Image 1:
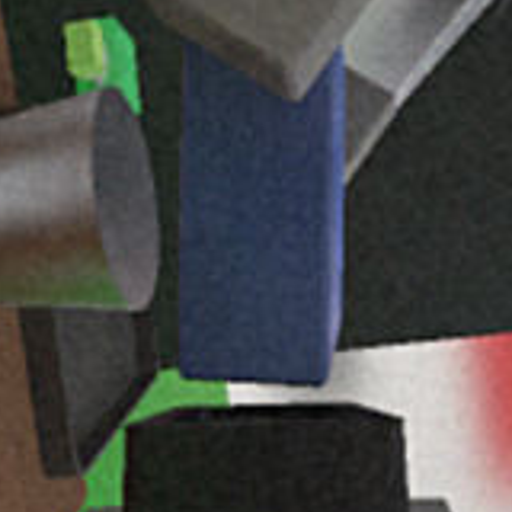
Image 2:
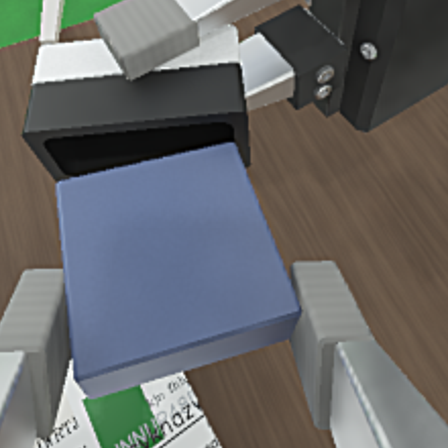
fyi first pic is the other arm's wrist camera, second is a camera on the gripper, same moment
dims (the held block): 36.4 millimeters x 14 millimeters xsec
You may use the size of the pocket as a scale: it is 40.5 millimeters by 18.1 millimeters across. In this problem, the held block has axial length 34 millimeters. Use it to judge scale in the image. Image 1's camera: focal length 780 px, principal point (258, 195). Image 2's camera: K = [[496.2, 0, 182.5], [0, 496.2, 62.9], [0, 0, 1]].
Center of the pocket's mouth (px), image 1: (263, 410)
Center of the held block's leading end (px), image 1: (273, 345)
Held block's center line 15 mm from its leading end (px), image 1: (276, 213)
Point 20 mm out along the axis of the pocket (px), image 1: (258, 236)
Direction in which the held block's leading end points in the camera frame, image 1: [-0.02, 1.00, 0.01]
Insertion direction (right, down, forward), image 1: [0.03, 0.97, -0.22]
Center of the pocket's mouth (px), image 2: (142, 151)
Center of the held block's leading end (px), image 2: (149, 177)
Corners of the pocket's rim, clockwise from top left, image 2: (38, 139), (232, 120), (237, 162), (66, 177)
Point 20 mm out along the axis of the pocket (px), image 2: (140, 243)
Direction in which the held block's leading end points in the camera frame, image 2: [-0.25, -0.70, 0.67]
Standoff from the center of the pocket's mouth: 7.1 mm
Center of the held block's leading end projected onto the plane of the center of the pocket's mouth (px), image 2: (149, 147)
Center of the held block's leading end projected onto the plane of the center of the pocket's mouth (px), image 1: (275, 410)
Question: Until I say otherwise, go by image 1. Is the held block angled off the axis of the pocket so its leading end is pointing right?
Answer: No
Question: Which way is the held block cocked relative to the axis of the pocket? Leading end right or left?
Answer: Left
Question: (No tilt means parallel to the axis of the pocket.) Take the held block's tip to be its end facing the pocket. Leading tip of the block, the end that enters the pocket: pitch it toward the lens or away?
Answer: Toward the lens
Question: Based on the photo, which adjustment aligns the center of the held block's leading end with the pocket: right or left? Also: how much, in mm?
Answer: 1.4 mm left
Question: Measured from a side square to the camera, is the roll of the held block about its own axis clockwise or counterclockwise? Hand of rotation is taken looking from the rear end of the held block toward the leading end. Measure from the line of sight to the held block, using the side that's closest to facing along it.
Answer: Clockwise
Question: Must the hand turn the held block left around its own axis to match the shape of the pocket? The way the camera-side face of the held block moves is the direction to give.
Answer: No
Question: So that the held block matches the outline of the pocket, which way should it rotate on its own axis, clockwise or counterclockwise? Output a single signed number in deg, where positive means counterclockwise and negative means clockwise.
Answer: 8
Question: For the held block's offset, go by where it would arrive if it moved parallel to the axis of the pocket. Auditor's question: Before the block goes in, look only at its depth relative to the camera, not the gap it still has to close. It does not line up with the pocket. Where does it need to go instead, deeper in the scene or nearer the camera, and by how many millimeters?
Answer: Deeper in the scene, 1.8 mm
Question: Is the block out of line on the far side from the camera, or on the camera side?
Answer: On the camera side, 1.8 mm.
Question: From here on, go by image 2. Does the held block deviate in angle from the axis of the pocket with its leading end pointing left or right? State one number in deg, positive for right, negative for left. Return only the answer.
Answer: -13
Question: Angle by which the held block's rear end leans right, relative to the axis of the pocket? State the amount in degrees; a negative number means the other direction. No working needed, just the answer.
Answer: 13
